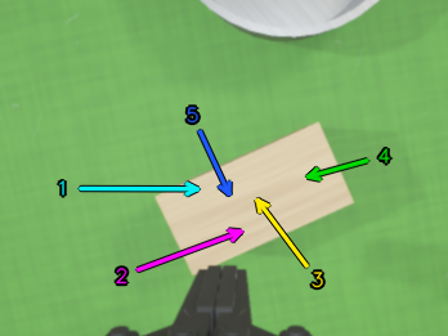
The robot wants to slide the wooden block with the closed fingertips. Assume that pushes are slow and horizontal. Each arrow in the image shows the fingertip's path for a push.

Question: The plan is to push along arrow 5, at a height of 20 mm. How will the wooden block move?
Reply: It slides, and turns counterclockwise by about 30° (seen from above).
